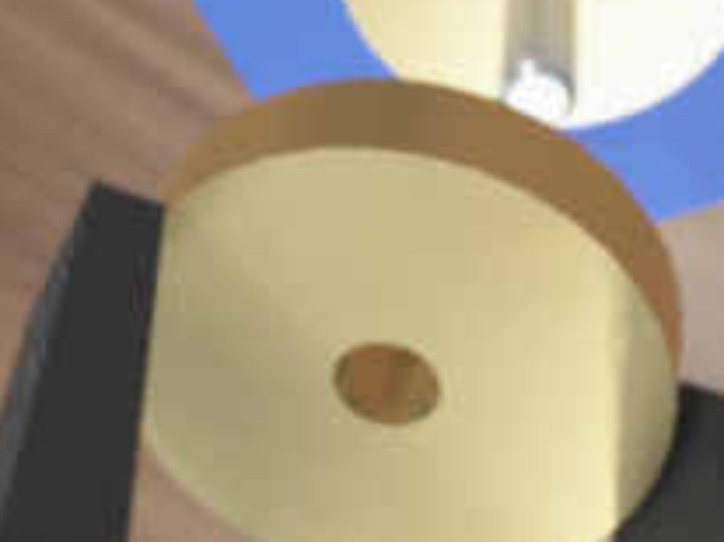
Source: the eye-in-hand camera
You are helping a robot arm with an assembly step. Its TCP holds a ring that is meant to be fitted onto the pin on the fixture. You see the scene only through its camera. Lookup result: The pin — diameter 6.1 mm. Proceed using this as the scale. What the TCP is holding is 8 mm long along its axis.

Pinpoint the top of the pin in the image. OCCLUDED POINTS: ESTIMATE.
(537, 101)
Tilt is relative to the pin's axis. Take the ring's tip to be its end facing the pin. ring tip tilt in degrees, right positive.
5
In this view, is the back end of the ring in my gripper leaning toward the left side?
Yes
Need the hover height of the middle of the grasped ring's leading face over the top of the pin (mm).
24.4 mm
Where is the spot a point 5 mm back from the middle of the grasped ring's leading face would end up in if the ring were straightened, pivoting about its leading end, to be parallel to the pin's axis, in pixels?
(402, 357)
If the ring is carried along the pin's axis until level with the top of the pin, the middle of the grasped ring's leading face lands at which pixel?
(434, 88)
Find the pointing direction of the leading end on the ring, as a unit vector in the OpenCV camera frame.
[0.17, -0.56, 0.81]
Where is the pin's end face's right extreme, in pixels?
(566, 103)
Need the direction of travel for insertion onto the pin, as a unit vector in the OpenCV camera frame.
[0.08, -0.60, 0.79]
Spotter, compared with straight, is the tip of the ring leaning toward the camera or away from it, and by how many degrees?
Away from the camera, 2°
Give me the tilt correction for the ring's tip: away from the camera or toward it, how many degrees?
Toward the camera, 2°
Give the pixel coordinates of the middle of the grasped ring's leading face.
(408, 304)
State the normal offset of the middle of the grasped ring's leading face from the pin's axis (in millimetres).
7.8 mm
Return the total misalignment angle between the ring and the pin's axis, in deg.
6°
